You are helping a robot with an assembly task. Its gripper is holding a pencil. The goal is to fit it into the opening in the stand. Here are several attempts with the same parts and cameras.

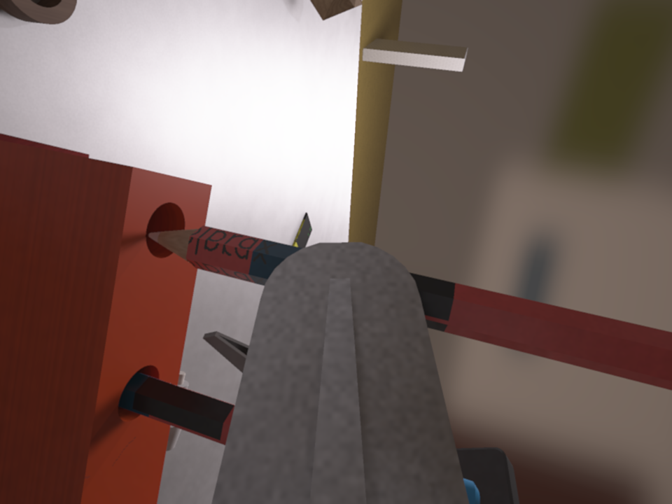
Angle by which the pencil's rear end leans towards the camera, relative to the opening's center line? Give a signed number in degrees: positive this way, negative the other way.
0
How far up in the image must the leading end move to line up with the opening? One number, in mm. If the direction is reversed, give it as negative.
+1.7
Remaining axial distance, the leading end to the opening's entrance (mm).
0.2 mm

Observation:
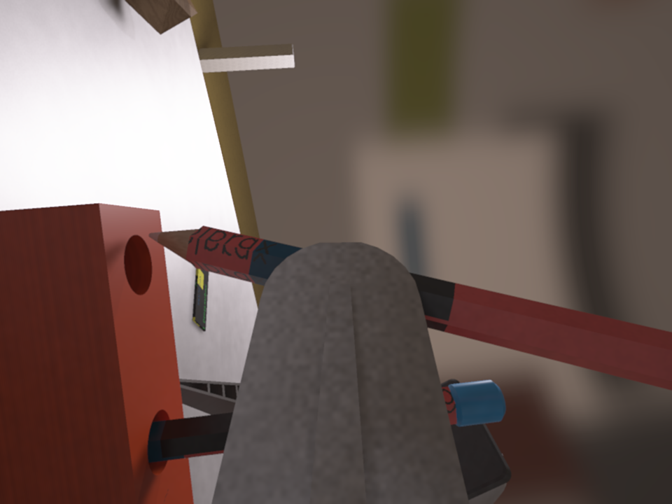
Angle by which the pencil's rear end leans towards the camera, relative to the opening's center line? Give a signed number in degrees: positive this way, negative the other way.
+18
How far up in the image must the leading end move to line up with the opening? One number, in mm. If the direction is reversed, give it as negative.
-5.6
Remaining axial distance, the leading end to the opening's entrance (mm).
2.5 mm

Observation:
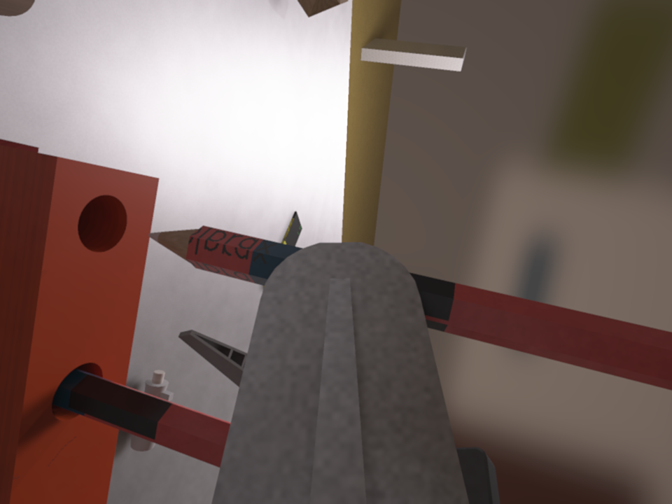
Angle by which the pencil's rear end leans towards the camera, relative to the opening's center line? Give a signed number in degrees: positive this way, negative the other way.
0
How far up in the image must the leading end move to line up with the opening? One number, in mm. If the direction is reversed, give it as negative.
0.0
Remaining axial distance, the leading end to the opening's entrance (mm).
10.9 mm

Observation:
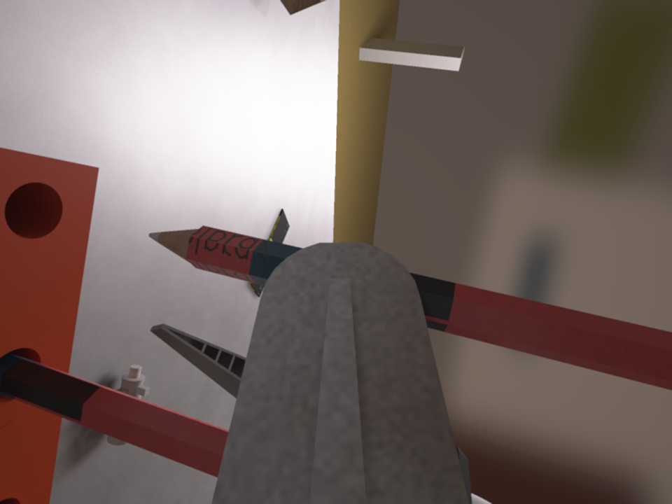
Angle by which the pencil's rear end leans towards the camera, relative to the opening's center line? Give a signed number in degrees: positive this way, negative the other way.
0
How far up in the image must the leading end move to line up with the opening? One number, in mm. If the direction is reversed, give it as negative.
-0.7
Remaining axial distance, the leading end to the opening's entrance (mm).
26.1 mm

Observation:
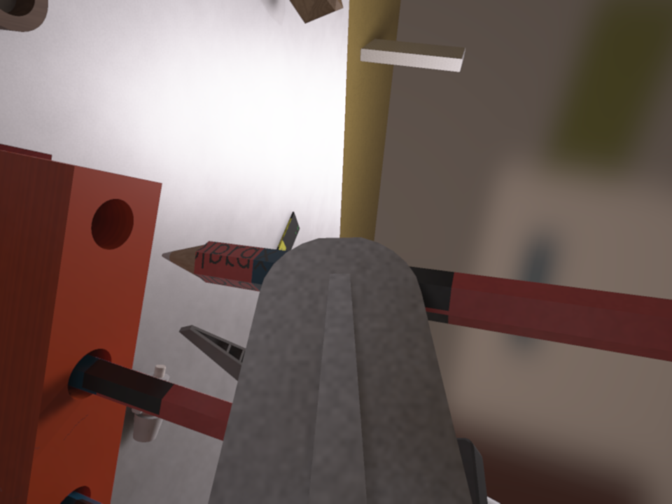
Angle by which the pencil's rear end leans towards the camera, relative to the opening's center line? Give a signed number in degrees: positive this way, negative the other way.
+7
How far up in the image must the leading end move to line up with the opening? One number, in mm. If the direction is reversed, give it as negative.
+3.9
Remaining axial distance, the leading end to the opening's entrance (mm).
17.1 mm

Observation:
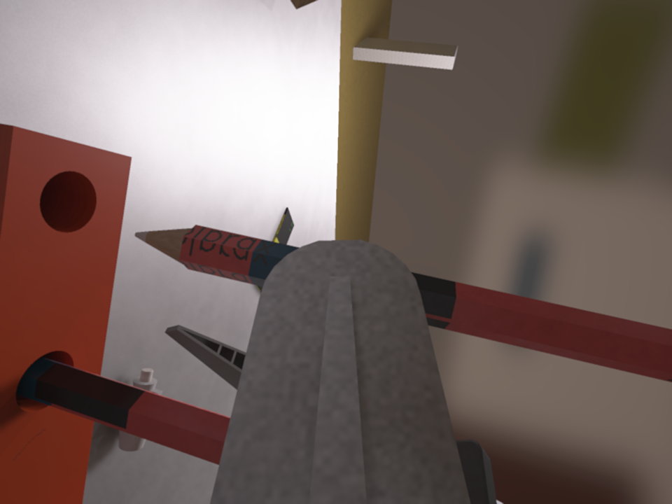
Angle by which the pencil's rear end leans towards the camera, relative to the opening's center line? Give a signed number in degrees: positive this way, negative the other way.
-6
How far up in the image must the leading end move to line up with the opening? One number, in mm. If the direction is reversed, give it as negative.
+3.3
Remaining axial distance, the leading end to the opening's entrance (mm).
14.8 mm
